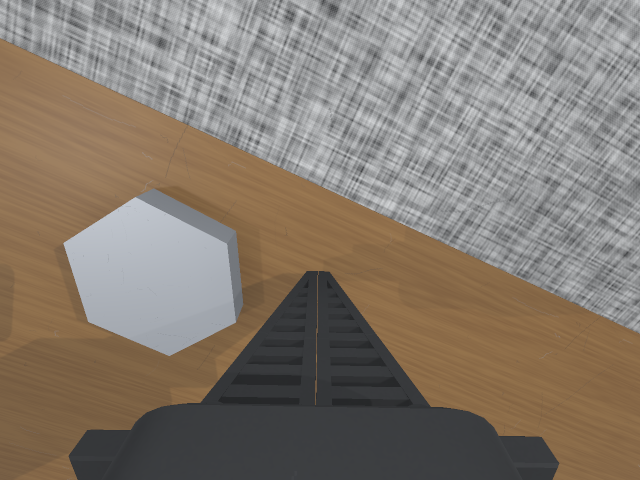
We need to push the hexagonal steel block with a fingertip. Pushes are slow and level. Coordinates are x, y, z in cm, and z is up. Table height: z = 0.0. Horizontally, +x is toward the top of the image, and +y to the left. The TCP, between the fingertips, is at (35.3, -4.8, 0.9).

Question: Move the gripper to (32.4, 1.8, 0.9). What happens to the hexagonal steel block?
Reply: It slides, and turns clockwise by about 45° (seen from above).

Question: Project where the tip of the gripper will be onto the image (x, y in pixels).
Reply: (168, 339)

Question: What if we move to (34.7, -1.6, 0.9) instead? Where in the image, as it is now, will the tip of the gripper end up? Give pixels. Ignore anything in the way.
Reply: (239, 294)
